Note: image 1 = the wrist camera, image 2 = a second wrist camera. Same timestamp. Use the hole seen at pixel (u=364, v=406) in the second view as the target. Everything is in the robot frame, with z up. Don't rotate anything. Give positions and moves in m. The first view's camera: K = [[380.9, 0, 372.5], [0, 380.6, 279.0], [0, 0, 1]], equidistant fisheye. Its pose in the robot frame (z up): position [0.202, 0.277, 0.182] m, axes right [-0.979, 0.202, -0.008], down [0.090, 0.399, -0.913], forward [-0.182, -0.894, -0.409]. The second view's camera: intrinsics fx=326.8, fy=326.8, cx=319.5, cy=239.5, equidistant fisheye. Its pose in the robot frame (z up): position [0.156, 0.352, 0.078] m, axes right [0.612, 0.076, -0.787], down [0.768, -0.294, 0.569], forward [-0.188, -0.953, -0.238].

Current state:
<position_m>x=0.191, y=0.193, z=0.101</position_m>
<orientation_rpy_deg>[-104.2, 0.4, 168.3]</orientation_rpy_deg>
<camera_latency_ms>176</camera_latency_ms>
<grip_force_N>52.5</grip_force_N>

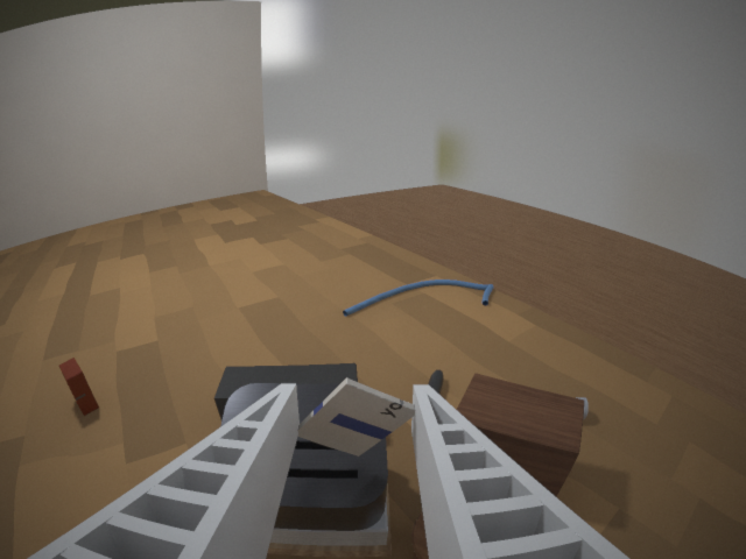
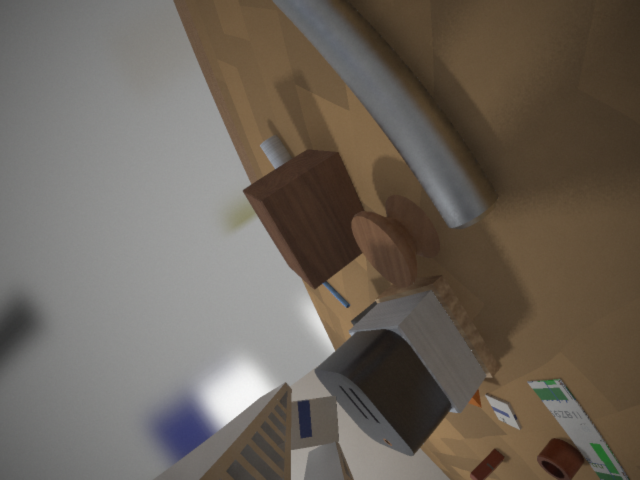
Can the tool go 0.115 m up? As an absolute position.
x=0.191, y=0.193, z=0.216
